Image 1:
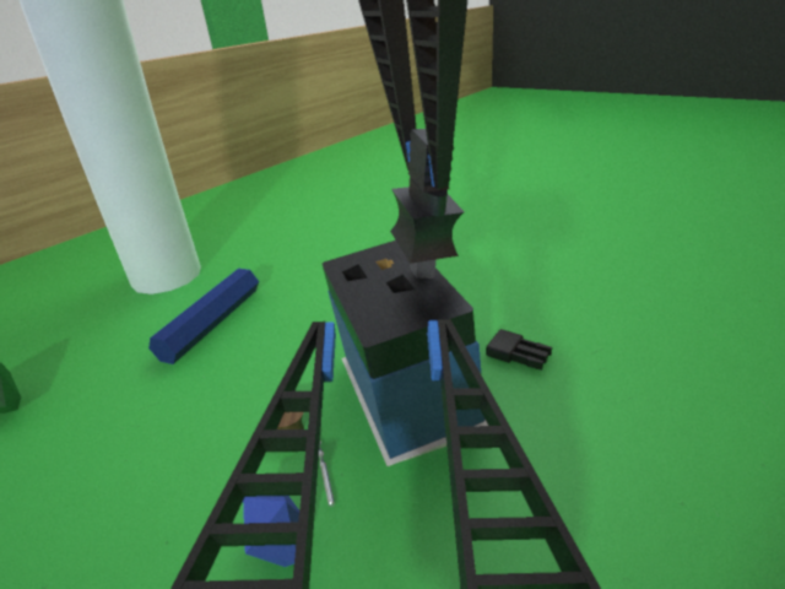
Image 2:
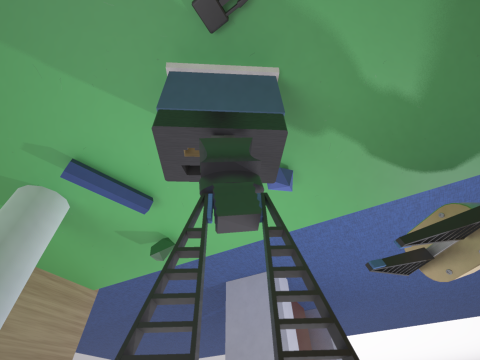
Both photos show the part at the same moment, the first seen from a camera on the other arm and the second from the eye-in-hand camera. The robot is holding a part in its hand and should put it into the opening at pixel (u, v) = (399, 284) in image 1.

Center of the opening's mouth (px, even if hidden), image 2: (226, 154)
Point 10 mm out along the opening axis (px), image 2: (226, 163)
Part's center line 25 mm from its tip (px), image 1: (423, 233)
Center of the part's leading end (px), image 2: (222, 141)
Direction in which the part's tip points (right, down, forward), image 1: [-0.03, 0.80, 0.60]
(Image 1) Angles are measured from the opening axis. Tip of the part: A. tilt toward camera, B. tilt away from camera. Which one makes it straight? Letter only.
A
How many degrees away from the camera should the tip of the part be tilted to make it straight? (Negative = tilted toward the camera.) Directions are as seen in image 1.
-4.3°
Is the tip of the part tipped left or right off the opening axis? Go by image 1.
Left
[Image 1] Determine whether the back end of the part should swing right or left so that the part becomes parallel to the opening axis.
Left
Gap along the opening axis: 1.9 mm
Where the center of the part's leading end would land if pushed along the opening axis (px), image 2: (222, 139)
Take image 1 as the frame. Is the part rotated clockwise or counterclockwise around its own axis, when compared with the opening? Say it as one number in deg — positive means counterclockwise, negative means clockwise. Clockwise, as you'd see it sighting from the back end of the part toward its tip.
-1.8
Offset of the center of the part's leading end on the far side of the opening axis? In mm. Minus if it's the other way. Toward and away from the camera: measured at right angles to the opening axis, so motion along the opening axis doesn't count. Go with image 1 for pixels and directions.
7.5
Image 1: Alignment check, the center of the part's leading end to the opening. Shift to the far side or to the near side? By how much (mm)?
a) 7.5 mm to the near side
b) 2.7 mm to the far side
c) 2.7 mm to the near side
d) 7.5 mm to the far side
a
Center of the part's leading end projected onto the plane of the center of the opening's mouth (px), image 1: (421, 274)
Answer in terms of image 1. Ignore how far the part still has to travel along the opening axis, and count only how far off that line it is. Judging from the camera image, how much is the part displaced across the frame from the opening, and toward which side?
13.4 mm toward the right
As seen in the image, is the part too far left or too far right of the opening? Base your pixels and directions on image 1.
Too far right
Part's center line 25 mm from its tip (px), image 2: (226, 160)
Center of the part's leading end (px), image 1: (420, 271)
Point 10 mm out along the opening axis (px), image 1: (396, 269)
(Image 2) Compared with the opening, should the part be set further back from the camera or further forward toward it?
Further back
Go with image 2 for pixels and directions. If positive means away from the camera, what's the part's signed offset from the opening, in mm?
-14.9 mm
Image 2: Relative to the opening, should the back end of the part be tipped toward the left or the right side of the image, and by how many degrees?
Toward the left side, 7.0 degrees
